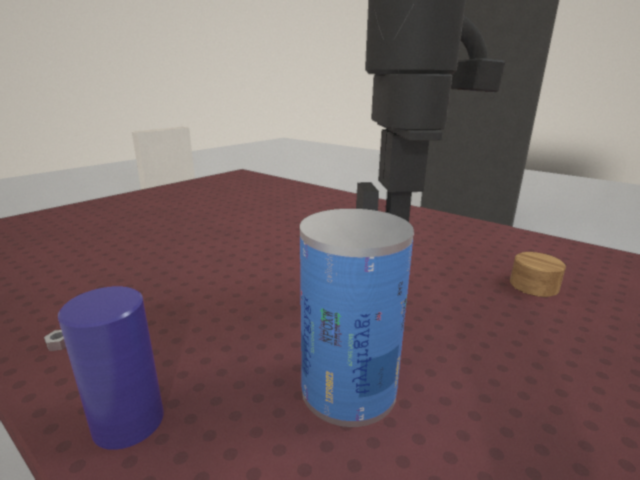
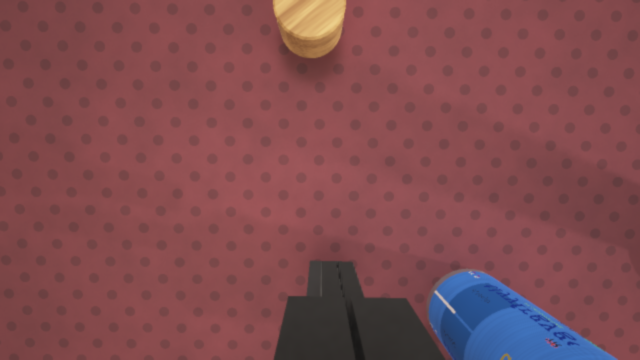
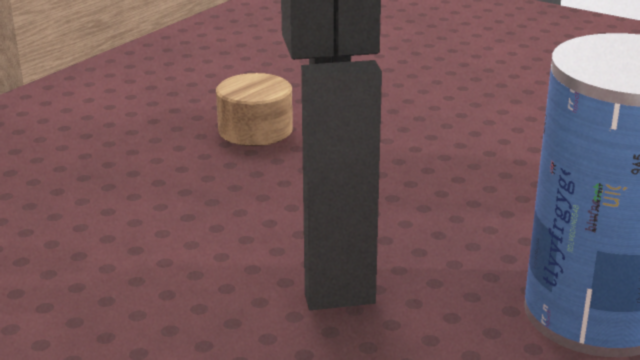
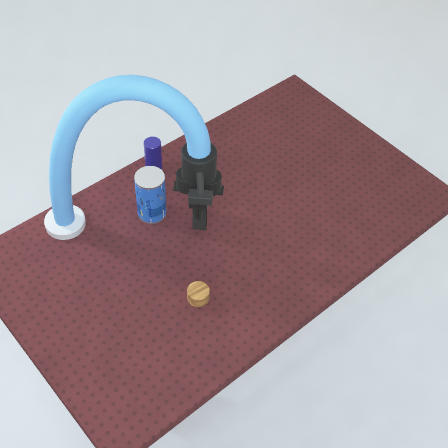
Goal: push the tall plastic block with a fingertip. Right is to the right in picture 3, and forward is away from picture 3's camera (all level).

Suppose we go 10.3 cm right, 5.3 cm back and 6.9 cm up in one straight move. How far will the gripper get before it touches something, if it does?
About 1.8 cm
